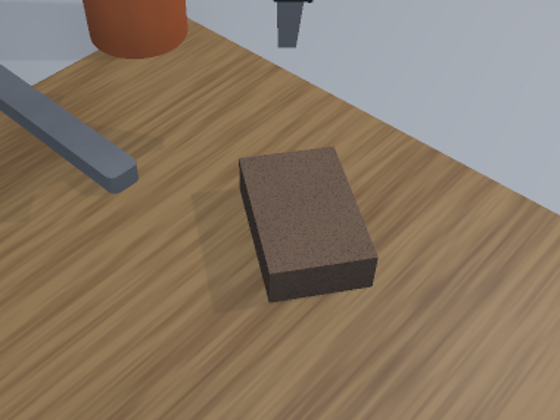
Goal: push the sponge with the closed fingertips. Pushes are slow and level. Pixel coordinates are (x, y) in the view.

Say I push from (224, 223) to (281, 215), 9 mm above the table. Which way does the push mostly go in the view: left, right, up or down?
right

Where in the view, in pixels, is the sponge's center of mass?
(303, 220)

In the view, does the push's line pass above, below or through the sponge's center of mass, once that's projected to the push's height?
Above it

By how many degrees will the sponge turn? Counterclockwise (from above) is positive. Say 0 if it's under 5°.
-13
